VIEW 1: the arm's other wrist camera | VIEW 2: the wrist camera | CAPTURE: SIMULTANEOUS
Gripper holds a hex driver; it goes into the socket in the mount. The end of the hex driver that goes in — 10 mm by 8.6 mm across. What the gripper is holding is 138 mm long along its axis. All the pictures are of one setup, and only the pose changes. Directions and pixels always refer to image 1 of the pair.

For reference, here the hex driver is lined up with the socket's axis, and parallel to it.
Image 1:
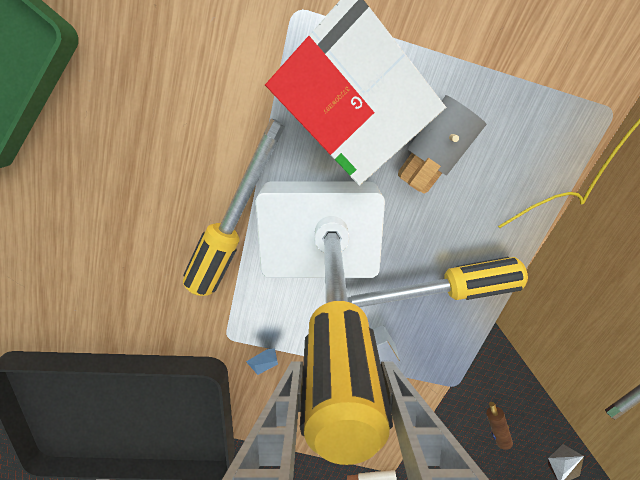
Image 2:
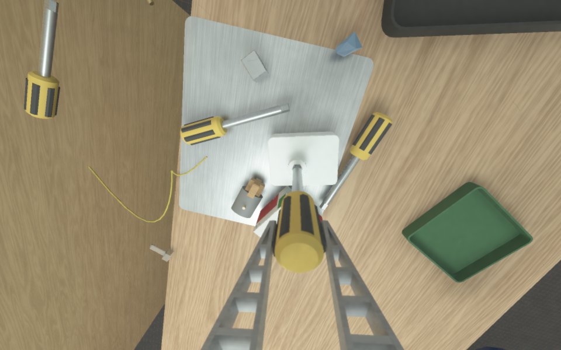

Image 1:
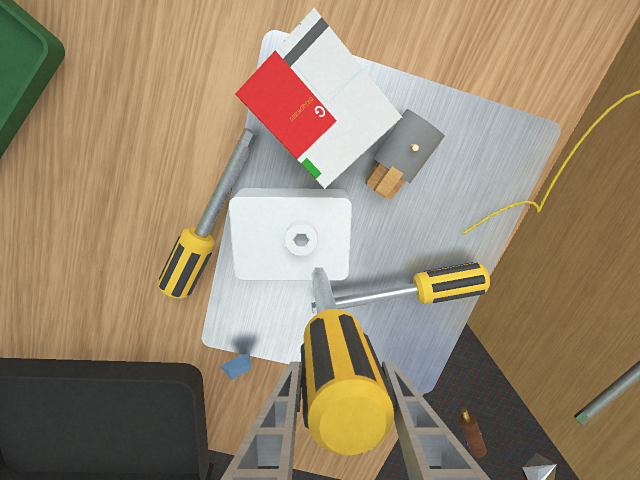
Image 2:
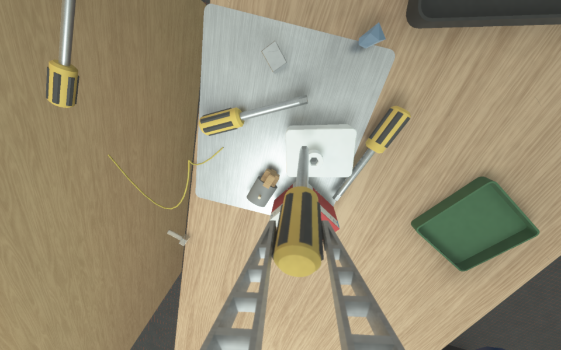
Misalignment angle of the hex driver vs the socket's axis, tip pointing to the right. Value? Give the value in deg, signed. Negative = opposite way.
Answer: -3
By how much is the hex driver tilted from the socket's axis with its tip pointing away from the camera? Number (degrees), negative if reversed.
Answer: 9
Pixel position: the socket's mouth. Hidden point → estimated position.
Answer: [301, 240]
